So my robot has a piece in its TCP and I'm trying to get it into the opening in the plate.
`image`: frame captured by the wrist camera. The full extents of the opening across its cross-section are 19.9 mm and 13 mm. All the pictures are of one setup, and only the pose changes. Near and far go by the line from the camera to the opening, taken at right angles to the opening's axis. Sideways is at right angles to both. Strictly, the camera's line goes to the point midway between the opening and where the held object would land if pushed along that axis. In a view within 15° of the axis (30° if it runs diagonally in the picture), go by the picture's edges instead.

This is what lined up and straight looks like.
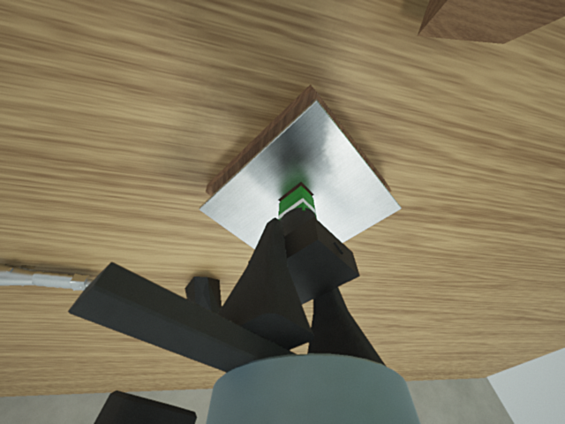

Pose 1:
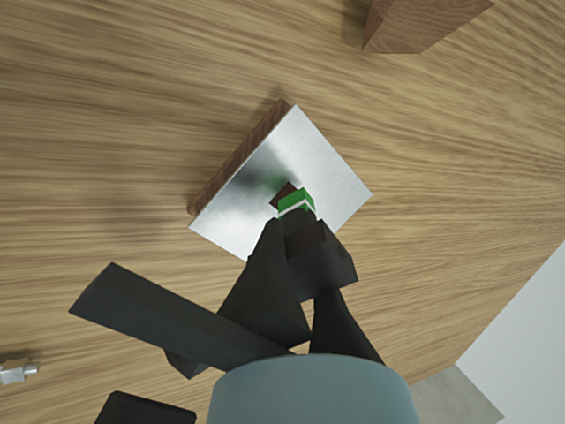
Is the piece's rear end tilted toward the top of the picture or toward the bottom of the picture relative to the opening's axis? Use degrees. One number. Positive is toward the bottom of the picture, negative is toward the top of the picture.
11

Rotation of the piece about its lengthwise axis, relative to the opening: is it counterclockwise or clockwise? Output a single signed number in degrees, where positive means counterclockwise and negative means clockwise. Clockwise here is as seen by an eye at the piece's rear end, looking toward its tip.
-8

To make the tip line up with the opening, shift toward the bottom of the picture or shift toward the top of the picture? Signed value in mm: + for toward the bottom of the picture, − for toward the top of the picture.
3.1

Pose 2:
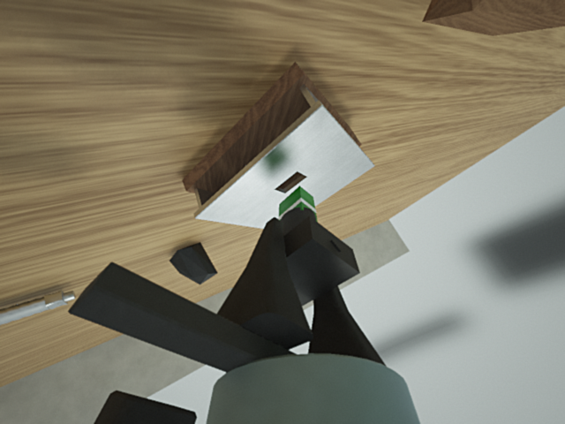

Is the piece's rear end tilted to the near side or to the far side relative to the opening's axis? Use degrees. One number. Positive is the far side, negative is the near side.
-32

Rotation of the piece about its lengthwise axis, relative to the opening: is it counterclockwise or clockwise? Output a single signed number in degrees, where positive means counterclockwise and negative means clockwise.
5

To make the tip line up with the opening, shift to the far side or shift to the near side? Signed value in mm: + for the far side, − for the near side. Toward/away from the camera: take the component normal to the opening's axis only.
1.1

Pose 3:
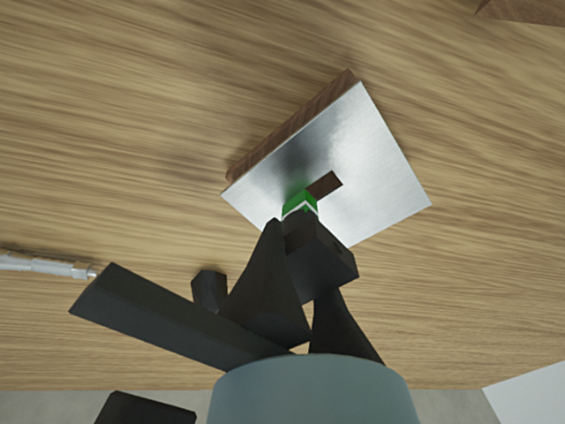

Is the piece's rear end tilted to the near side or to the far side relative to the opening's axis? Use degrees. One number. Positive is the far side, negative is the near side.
-2

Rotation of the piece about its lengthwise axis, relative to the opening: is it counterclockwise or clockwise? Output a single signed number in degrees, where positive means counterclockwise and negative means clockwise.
3

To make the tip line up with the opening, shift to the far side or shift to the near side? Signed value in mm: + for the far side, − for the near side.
-8.8

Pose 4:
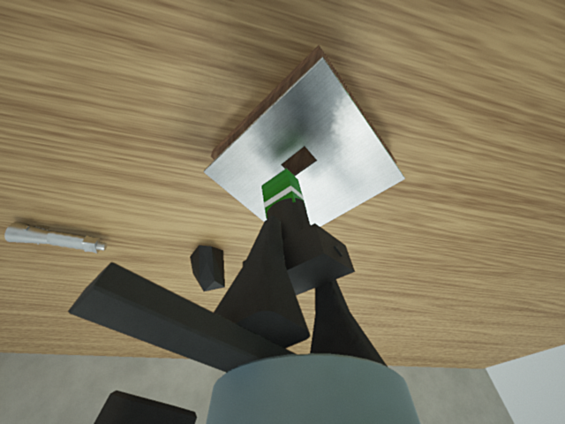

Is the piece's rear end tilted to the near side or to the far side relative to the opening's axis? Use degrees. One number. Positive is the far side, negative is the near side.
12

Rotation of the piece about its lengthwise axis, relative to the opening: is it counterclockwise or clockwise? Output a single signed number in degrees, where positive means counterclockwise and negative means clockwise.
-4

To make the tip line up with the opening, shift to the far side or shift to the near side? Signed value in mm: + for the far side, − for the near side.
-2.8

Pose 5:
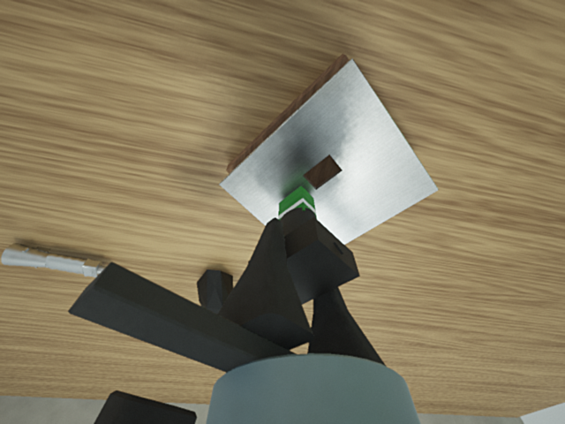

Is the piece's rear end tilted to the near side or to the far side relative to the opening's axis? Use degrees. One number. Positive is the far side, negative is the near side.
5

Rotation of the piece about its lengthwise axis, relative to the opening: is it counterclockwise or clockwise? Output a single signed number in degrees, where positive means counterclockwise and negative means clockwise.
0

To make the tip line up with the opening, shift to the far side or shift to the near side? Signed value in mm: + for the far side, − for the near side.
-15.9

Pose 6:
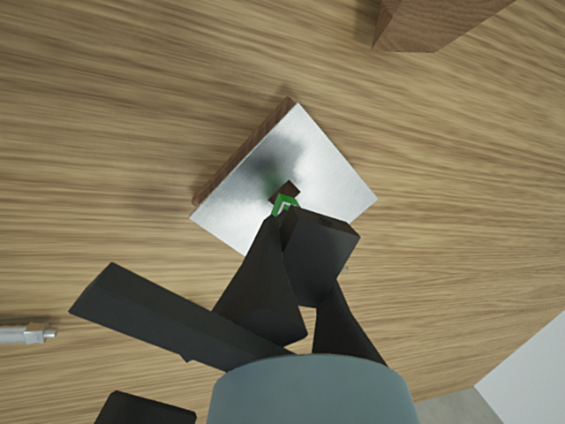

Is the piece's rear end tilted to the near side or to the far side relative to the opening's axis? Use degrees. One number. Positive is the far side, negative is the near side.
-1

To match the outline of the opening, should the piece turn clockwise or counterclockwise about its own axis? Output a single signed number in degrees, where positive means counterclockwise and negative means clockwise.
-23

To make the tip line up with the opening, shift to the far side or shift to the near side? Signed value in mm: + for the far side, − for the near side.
-2.1

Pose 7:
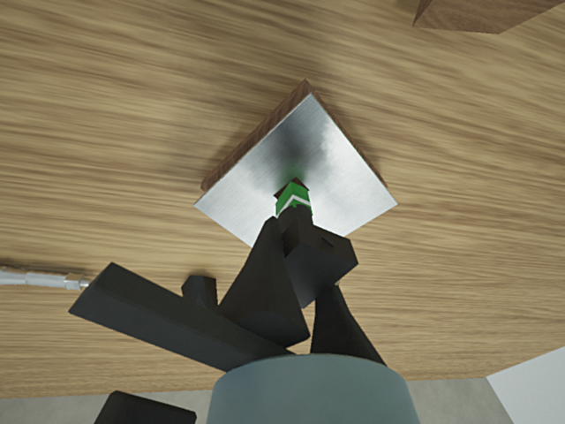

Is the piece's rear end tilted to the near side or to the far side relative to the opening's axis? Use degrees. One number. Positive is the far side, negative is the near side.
4

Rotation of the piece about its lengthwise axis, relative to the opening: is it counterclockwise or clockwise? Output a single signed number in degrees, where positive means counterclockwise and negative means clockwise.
17

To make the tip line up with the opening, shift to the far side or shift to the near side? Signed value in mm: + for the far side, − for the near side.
0.0
